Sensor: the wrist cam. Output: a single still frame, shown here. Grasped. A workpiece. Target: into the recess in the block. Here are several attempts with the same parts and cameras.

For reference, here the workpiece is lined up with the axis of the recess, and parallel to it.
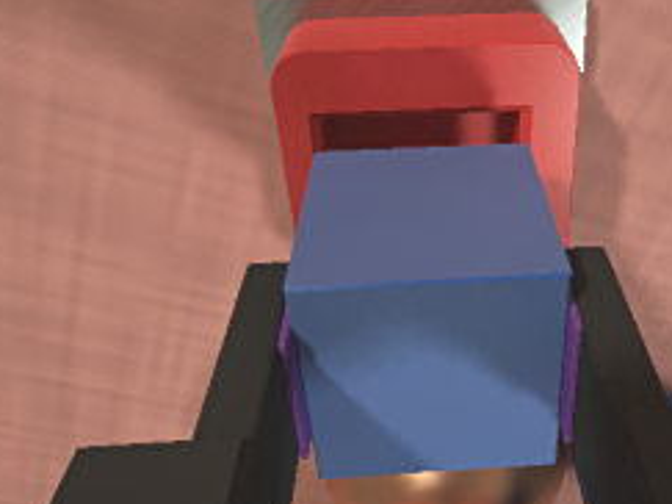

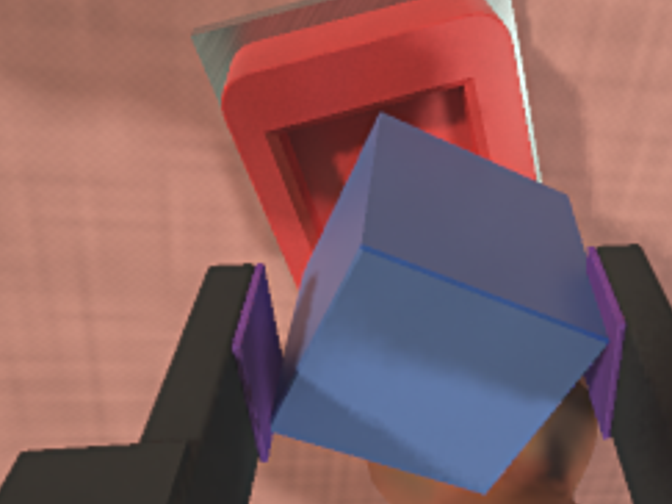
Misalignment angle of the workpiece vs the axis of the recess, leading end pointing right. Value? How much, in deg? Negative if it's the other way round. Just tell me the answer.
8

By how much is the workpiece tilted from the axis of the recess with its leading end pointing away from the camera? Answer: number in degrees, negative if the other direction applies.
0

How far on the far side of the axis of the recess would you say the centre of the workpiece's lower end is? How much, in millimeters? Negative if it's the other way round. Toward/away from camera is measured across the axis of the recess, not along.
-0.6

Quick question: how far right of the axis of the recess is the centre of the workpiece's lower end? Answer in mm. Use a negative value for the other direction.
5.4
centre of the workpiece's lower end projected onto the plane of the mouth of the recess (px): (420, 187)

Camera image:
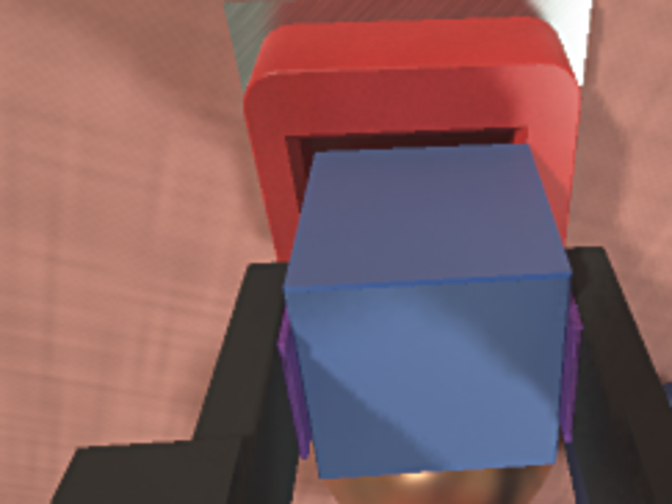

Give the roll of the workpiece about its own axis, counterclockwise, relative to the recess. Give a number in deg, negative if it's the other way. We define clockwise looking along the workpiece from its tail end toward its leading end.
0

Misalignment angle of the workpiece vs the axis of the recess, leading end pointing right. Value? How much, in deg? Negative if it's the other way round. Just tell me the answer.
0

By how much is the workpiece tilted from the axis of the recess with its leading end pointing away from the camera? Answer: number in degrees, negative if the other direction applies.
7

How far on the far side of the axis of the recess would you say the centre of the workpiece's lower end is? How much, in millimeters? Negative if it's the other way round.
0.7

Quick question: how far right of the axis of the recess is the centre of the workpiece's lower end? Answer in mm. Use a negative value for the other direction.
2.6
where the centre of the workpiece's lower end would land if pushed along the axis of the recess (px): (426, 228)

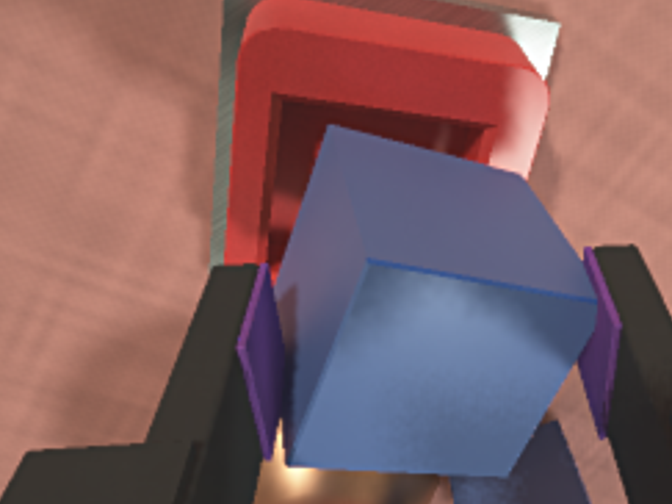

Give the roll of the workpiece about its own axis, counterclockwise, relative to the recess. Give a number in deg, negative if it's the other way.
-10

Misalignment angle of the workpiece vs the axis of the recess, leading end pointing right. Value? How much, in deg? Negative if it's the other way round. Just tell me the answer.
-6

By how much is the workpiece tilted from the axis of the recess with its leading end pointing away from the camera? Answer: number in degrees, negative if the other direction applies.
-1

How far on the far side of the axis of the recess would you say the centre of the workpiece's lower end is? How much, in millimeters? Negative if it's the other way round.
1.1

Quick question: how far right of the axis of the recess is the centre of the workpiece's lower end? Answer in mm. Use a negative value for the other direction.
3.6
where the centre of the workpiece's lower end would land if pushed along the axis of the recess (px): (390, 209)

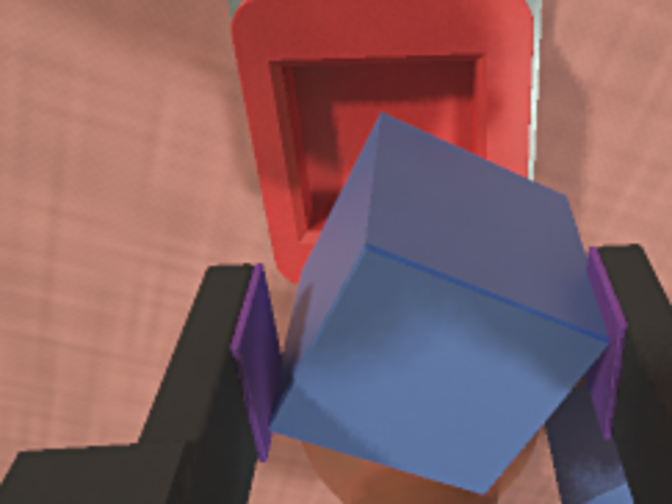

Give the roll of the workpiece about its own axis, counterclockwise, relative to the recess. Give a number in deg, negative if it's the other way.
-29

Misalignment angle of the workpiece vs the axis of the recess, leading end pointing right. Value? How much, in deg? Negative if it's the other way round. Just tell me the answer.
1

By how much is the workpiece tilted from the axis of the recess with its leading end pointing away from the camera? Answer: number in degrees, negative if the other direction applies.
-1

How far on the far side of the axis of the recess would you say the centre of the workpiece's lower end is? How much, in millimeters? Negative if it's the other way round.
6.0

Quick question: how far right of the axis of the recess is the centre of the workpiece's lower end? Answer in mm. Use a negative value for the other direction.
9.1
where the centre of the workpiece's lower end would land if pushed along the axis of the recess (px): (428, 180)

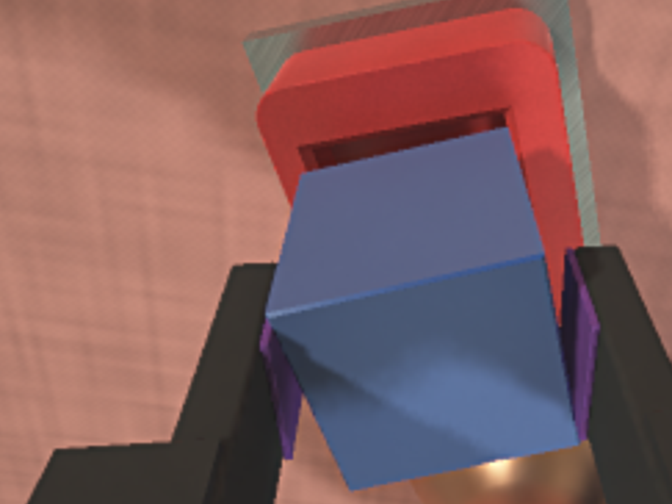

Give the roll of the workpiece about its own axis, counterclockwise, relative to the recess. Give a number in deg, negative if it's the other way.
0

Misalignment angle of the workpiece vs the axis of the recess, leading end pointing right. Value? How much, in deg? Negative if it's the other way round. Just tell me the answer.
-6

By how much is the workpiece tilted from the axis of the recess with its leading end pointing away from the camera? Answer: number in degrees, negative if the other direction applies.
2

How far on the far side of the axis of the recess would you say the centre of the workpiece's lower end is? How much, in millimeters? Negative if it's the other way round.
-2.9

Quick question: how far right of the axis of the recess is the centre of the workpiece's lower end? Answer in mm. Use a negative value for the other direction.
0.4
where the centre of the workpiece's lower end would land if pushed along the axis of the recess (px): (432, 207)

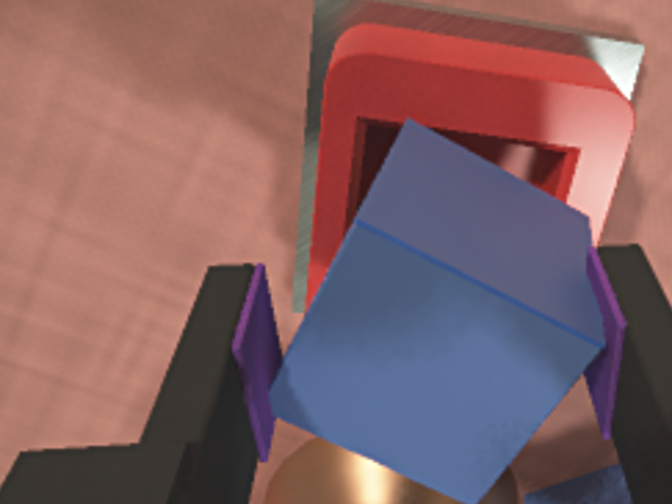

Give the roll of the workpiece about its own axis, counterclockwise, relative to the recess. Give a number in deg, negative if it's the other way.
-18

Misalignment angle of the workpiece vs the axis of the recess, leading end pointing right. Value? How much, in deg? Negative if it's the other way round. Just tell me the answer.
10

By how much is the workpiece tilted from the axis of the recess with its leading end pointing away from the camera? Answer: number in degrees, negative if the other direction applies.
3

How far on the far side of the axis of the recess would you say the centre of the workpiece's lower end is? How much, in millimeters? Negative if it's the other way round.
0.0

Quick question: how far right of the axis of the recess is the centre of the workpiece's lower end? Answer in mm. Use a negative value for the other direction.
-0.4
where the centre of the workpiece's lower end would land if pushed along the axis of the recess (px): (450, 231)

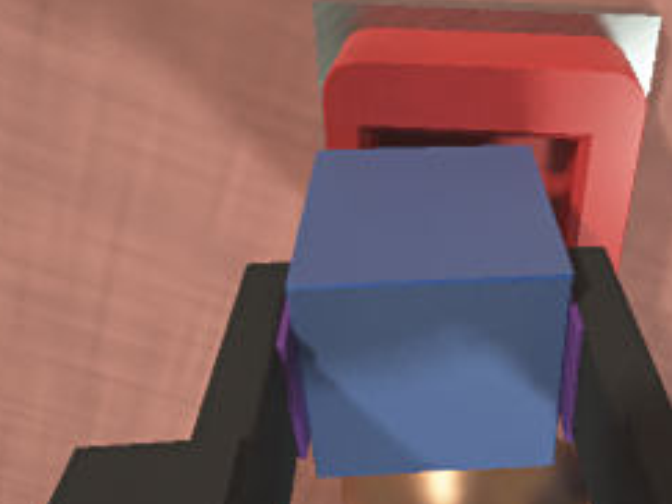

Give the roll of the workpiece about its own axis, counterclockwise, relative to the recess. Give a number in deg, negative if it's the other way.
2

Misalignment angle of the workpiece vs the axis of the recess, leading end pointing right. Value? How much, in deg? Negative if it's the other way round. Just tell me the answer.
-5

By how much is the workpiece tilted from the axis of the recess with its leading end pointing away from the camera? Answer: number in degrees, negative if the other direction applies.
0

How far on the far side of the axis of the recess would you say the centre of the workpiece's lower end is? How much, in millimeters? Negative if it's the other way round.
-0.1

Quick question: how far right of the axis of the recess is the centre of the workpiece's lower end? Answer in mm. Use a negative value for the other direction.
-8.5
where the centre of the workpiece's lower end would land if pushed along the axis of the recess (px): (428, 226)
